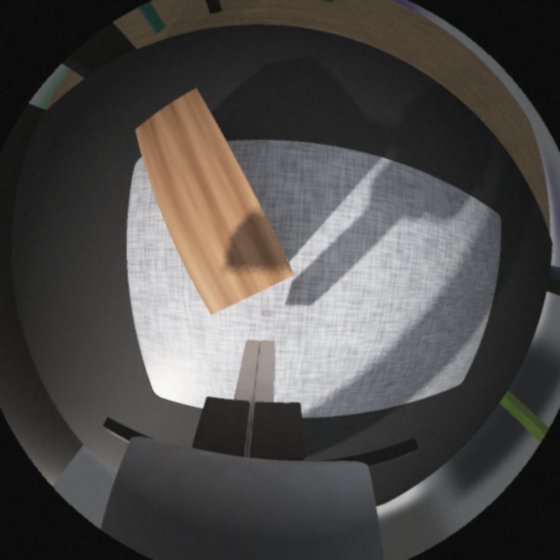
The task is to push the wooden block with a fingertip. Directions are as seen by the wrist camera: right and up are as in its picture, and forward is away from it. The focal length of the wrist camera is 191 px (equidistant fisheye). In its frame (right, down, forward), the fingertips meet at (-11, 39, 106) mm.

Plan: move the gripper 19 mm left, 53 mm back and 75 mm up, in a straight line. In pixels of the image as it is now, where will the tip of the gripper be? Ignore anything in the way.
(192, 173)

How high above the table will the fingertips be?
54 mm

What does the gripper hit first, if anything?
The wooden block

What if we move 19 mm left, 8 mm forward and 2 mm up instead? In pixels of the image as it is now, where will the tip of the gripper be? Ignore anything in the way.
(232, 338)

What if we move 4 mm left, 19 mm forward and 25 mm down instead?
(258, 368)
